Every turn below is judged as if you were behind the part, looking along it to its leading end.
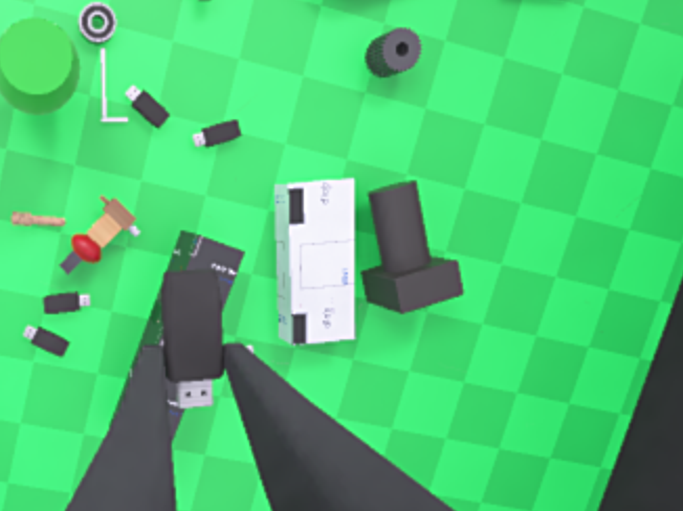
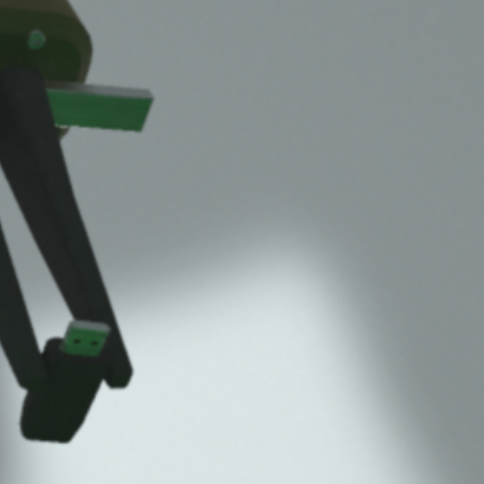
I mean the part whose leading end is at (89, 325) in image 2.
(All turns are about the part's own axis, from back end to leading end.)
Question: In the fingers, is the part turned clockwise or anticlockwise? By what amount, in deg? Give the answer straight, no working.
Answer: anticlockwise, 8°
